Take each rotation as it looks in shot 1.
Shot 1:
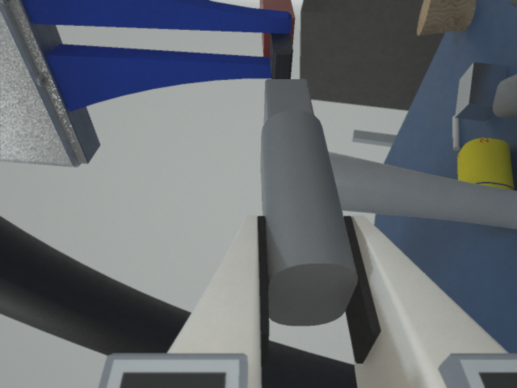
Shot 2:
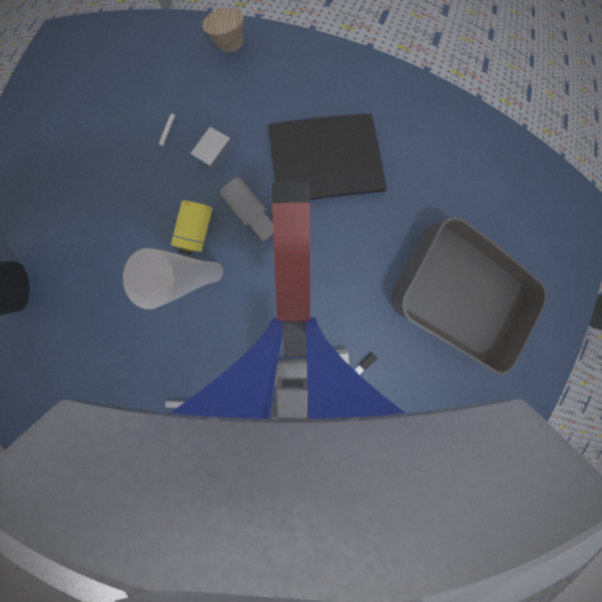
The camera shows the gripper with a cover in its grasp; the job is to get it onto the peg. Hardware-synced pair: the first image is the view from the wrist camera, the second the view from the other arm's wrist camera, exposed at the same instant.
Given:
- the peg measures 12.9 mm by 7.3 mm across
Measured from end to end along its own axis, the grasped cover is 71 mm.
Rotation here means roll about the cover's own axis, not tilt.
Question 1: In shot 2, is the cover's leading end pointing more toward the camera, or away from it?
toward

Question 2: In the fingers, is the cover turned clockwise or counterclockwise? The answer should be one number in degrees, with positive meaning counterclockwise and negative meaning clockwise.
0
